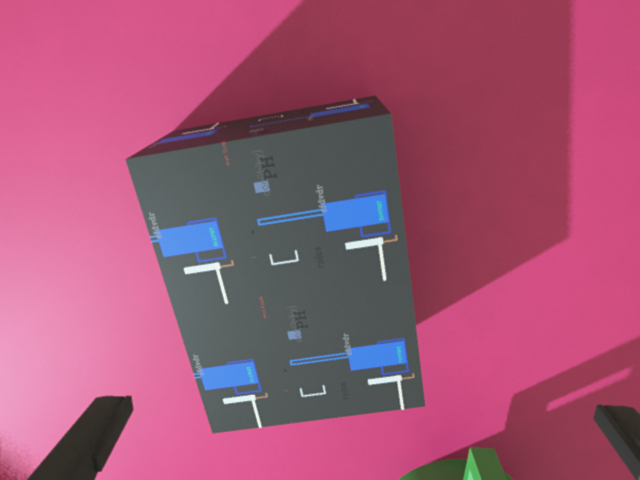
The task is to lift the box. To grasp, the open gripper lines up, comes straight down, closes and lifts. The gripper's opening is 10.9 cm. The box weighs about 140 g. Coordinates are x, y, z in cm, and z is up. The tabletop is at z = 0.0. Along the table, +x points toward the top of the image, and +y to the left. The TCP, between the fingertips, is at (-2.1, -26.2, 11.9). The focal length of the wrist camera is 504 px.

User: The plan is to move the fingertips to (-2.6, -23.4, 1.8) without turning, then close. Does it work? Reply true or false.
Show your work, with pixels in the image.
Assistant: Open fingertips: (154, 253) and (408, 258)
Their height above the table: 1.8 cm
Way in: clear.
The fingers overlap it by 3.7 cm from their tips.
Width at the pads: 8.8 cm
Once gripped, the pads press on it about 10° from head-on.
Weight: about 140 g
Center of mass: (294, 263), 0.1 cm horizontally from the middle of where it's gripped
The pads can hold that.
Answer: true

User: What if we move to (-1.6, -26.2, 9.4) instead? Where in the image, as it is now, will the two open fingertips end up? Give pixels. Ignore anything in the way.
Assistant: (162, 328) and (553, 335)
